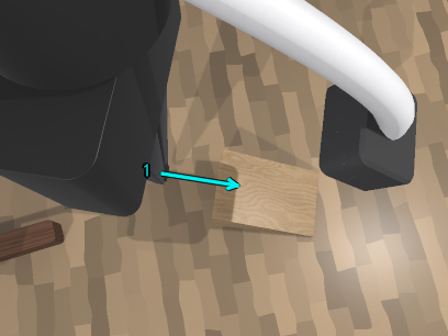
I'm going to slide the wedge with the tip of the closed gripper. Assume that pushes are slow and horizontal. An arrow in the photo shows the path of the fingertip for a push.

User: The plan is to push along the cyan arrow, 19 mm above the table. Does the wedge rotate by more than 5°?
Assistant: No.
